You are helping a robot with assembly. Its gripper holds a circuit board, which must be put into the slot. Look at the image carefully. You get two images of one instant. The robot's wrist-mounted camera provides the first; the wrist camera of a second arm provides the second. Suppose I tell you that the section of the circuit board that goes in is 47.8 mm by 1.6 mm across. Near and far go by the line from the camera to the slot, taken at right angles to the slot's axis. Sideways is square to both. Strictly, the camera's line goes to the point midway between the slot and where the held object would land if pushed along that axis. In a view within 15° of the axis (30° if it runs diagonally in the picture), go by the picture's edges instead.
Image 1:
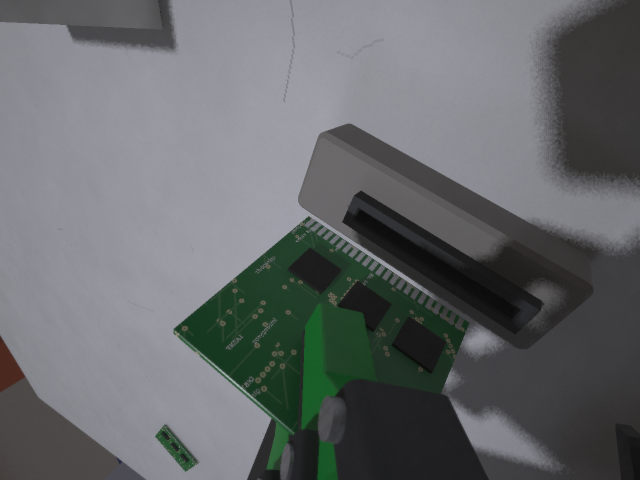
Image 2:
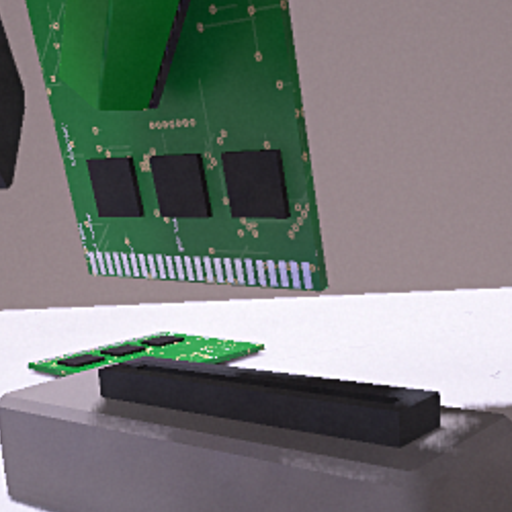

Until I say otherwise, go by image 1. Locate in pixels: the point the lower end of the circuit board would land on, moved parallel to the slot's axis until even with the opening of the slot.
(402, 244)

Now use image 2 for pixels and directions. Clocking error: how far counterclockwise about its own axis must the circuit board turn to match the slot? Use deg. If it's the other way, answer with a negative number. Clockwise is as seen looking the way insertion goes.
1

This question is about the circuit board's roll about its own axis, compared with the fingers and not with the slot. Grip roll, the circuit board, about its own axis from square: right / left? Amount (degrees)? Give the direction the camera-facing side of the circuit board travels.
right, 3 degrees

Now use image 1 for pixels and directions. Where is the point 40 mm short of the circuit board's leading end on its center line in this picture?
(288, 393)

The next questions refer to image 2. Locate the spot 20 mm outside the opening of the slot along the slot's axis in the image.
(240, 241)

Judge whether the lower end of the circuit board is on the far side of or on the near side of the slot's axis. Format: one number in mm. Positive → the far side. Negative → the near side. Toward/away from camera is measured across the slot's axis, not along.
6

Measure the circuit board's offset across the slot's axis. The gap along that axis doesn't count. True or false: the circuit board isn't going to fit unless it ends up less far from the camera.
True

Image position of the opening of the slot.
(251, 379)

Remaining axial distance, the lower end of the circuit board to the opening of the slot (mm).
14 mm

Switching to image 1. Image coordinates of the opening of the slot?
(431, 261)

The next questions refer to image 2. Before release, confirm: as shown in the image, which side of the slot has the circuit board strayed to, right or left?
Left

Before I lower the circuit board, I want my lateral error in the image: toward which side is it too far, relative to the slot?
The left.

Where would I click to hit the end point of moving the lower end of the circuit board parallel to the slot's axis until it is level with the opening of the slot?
(204, 373)

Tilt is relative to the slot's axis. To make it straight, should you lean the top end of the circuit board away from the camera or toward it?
away

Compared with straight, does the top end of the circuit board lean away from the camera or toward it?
toward

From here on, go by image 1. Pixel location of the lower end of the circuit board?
(383, 267)

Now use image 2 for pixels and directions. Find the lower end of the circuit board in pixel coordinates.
(196, 281)

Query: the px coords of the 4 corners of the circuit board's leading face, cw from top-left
(91, 275), (98, 272), (325, 288), (318, 292)

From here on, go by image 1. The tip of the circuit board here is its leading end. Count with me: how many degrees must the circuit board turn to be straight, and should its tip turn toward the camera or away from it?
9 degrees, away from the camera.
